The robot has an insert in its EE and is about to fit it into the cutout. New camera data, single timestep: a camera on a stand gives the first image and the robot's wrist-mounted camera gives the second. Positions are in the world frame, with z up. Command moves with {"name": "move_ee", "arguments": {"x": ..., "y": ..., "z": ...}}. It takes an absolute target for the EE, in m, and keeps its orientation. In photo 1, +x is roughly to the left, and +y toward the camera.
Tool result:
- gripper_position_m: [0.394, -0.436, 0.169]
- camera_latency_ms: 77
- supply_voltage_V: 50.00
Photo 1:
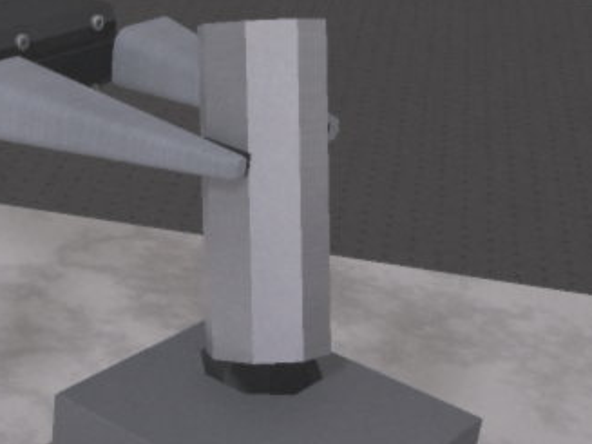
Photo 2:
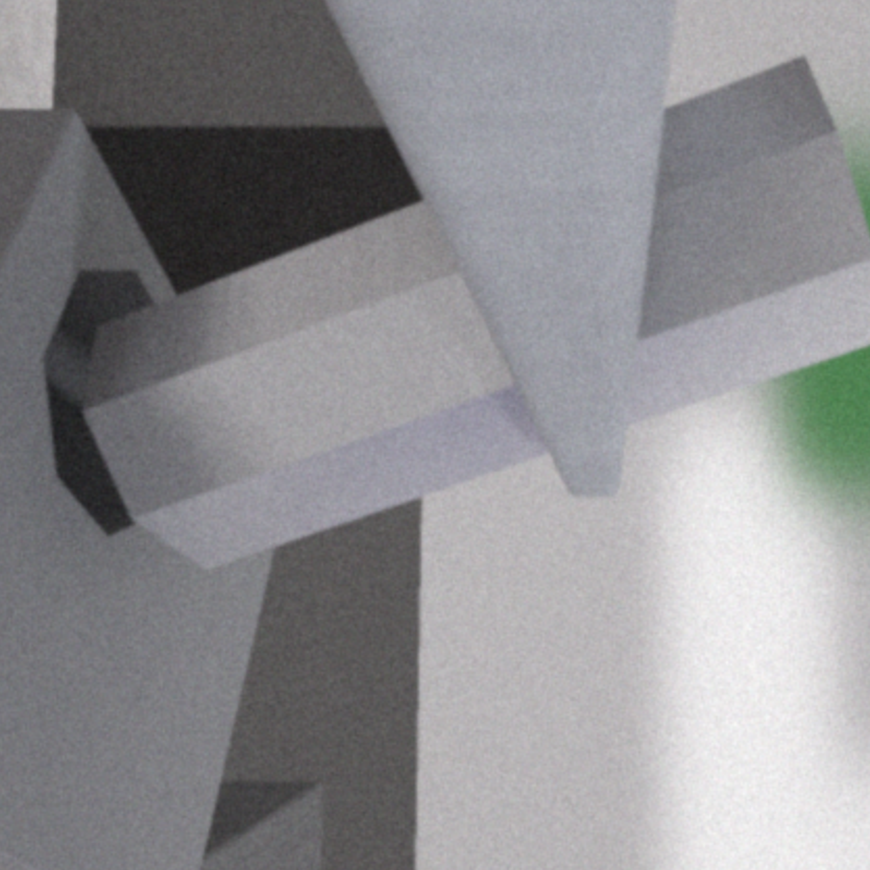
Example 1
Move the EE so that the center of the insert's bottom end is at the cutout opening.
{"name": "move_ee", "arguments": {"x": 0.395, "y": -0.442, "z": 0.162}}
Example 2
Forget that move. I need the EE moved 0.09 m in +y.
{"name": "move_ee", "arguments": {"x": 0.394, "y": -0.346, "z": 0.169}}
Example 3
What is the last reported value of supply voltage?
50.00 V
